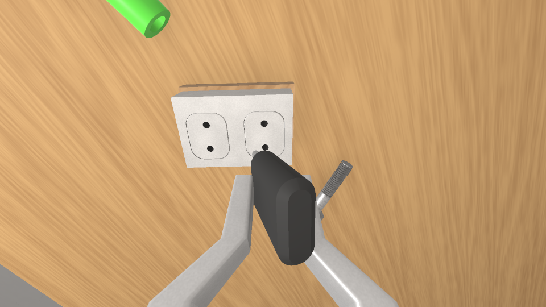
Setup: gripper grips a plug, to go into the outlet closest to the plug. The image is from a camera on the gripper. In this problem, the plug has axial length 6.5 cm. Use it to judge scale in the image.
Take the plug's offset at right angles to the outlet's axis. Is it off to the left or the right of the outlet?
left

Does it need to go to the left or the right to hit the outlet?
right

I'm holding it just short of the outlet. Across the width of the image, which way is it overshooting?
To the left.

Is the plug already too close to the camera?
No

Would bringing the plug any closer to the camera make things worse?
No

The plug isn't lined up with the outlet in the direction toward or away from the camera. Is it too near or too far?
Too far

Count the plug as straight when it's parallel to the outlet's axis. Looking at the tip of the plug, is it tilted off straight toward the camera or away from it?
Away

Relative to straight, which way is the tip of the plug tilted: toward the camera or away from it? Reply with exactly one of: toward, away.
away

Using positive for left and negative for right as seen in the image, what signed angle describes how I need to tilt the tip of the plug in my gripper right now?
-15°
